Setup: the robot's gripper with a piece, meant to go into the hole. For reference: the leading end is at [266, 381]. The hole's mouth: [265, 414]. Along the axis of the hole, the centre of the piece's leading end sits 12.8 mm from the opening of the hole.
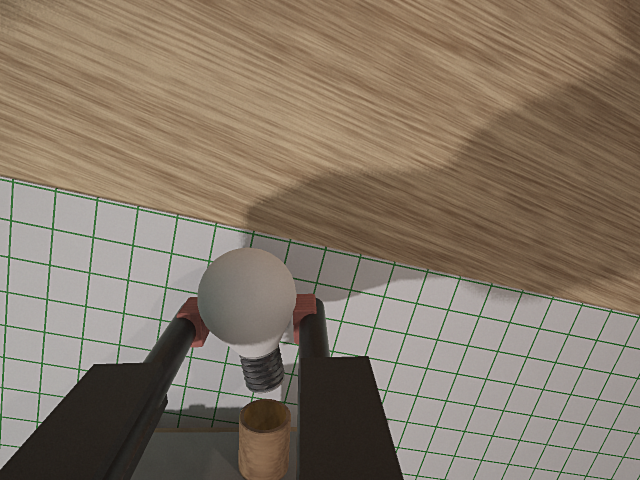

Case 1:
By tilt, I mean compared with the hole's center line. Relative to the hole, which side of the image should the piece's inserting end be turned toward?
Left
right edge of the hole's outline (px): [286, 414]
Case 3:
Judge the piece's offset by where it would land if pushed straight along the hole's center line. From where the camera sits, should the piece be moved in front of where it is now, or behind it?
in front
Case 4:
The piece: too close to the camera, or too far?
Too far
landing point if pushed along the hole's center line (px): [265, 407]
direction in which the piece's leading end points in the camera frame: [0.15, 0.95, 0.28]
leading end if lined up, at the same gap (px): [265, 388]
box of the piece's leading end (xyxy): [247, 370, 284, 393]
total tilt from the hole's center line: 12 deg
